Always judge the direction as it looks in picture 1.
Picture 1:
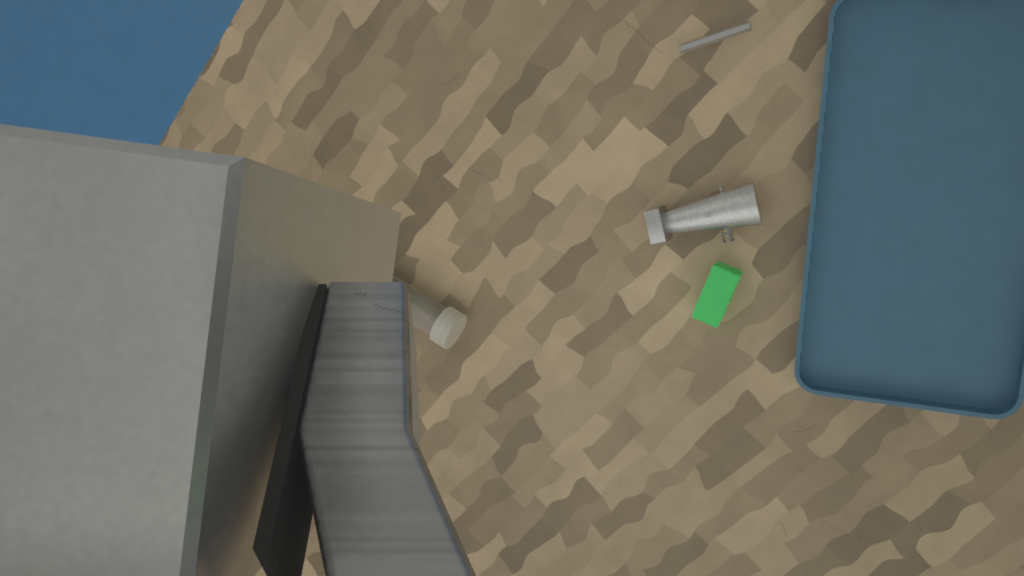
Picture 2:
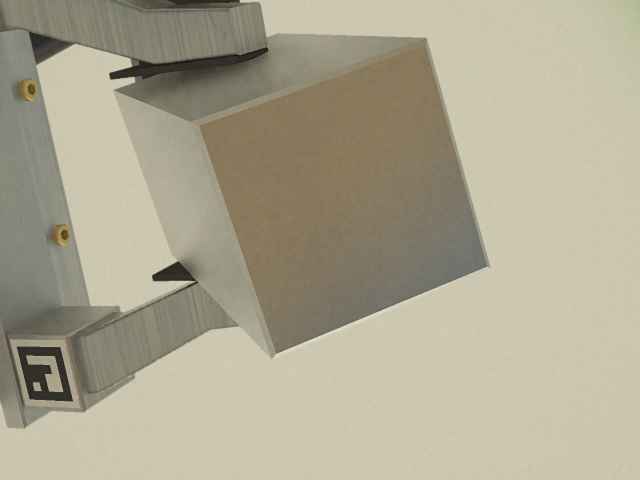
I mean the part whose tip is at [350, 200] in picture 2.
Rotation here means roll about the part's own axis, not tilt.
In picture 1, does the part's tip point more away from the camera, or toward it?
away
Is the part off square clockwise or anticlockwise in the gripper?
clockwise
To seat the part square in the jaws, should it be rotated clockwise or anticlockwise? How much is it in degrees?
anticlockwise, 8°
